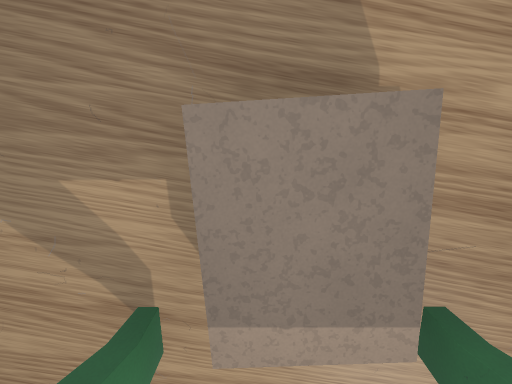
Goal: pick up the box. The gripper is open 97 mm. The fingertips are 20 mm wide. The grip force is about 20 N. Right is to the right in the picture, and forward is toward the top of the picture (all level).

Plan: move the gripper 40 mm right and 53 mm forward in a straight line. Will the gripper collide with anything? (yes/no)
yes
